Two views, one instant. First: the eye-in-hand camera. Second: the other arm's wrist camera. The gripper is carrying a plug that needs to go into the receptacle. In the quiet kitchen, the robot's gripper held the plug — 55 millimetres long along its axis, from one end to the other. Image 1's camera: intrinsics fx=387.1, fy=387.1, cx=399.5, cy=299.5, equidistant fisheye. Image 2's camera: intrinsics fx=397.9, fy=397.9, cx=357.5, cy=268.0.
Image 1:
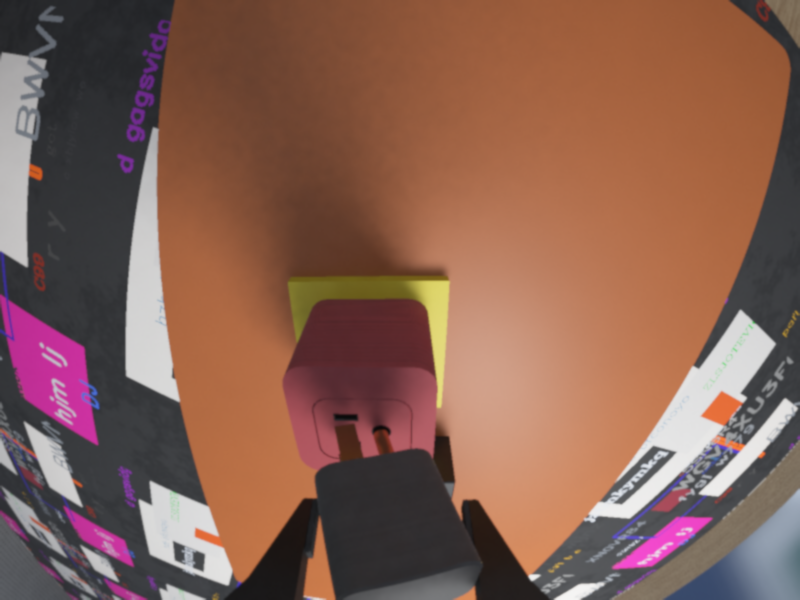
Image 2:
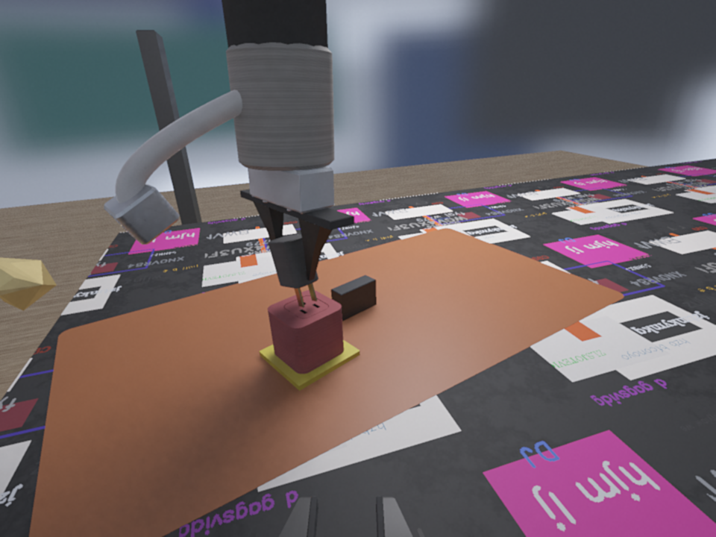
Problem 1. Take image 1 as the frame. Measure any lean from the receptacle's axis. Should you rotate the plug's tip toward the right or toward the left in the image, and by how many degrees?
Toward the right, 15°
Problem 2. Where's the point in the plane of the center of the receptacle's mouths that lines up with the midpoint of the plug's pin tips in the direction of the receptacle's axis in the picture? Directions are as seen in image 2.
(305, 306)
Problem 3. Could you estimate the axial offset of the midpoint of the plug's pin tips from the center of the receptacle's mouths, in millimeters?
3 mm
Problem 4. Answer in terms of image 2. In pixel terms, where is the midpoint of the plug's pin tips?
(305, 303)
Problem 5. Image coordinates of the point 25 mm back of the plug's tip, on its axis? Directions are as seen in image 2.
(297, 274)
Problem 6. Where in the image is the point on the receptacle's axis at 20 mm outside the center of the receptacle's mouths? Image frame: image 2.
(303, 284)
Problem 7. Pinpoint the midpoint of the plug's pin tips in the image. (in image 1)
(362, 437)
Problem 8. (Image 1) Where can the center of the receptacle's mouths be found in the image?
(363, 431)
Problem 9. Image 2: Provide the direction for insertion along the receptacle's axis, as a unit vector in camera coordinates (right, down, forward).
[0.04, 0.90, 0.42]
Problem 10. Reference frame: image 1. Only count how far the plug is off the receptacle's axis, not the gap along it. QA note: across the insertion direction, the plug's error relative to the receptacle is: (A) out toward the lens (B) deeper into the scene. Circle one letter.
A
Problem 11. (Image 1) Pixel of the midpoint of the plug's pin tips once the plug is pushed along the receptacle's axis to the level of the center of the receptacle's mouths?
(362, 430)
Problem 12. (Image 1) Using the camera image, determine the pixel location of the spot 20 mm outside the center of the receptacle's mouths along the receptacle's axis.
(358, 480)
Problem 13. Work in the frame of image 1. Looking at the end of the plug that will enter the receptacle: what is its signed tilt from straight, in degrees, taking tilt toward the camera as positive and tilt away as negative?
-3°
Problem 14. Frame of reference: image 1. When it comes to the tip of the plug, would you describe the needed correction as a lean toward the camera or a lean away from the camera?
Toward
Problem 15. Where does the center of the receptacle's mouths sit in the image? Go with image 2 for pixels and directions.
(306, 306)
